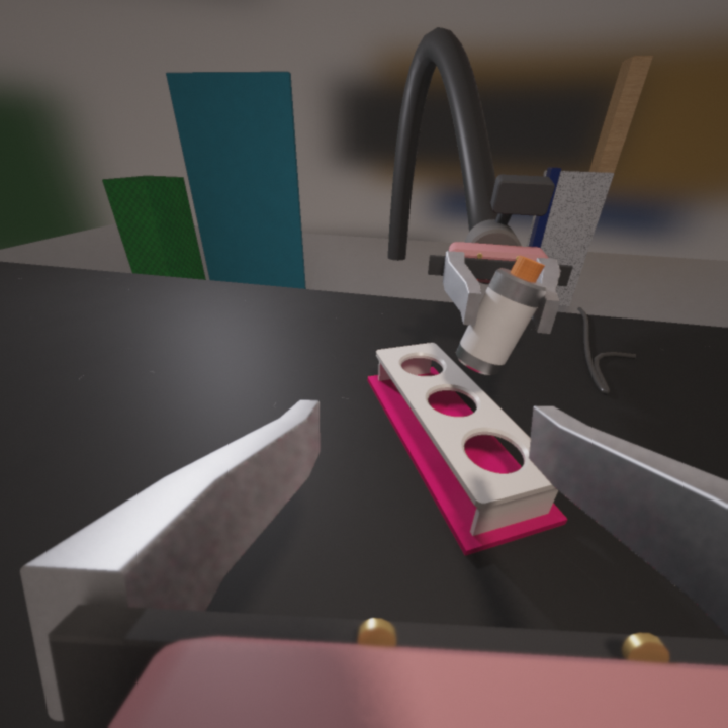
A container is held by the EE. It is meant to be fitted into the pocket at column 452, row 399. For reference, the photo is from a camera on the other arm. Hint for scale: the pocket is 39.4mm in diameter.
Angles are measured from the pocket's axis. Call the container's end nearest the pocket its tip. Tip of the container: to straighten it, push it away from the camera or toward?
Away
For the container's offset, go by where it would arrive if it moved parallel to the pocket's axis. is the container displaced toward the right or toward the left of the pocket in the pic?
toward the right
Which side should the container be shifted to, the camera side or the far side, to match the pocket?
The camera side, 15.5 mm.
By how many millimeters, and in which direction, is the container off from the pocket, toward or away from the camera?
15.5 mm away from the camera
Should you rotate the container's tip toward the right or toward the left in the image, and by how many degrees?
Toward the right, 15°
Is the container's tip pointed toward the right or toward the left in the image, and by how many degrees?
Toward the left, 15°
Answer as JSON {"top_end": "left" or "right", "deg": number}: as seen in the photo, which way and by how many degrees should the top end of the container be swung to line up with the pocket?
{"top_end": "left", "deg": 15}
